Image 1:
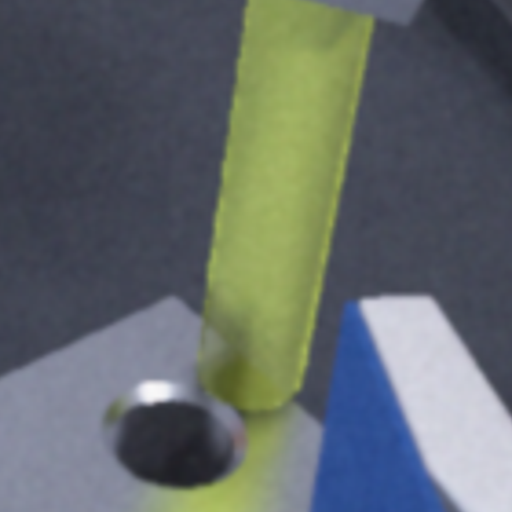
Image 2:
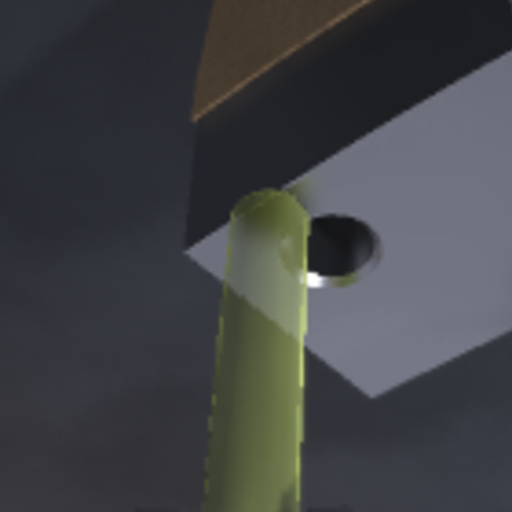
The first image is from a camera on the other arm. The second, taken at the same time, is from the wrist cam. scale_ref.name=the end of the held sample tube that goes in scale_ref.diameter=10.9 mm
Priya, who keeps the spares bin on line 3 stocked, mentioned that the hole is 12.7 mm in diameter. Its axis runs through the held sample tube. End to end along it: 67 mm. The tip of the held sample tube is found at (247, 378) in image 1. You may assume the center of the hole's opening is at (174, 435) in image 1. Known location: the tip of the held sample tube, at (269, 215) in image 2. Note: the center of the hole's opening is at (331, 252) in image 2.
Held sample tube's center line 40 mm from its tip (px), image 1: (302, 54)
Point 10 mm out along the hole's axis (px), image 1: (187, 365)
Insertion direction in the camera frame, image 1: [0.00, 0.68, 0.73]
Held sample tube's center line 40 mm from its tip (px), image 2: (254, 454)
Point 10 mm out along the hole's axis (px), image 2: (333, 301)
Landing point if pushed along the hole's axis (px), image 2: (269, 213)
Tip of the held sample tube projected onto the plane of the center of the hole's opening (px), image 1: (247, 380)
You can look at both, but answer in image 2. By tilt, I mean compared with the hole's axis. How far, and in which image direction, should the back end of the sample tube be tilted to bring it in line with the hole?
1.9° to the right
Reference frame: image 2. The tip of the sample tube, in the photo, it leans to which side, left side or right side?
right
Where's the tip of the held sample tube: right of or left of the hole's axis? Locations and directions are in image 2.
Left
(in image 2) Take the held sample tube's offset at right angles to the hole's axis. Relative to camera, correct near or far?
Far
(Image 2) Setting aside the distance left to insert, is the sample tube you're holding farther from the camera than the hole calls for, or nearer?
Nearer
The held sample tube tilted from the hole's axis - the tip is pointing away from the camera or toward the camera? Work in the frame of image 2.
Toward
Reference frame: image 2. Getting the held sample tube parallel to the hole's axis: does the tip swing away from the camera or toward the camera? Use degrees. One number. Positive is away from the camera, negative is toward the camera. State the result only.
1.9
